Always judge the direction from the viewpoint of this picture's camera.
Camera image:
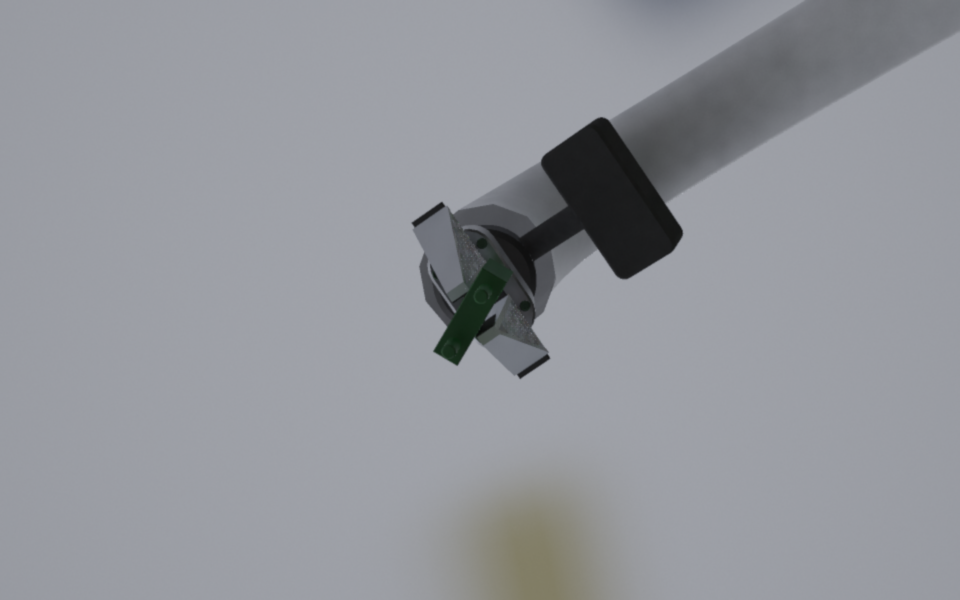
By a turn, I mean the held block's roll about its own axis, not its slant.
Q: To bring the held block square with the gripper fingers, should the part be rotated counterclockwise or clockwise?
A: Clockwise
